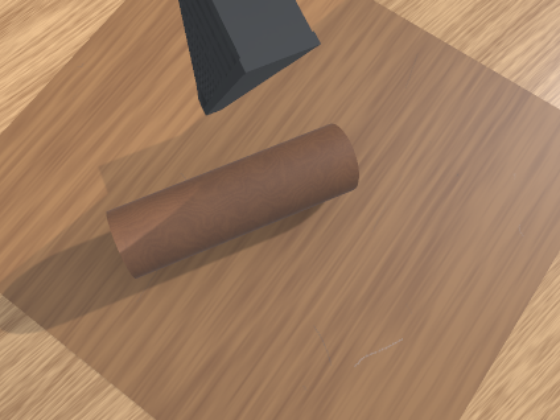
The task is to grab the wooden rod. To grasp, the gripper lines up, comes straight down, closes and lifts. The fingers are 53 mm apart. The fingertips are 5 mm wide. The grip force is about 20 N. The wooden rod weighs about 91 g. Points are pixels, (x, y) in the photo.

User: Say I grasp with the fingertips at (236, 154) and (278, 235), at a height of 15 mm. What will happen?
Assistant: It's held firmly, and lifts cleanly.
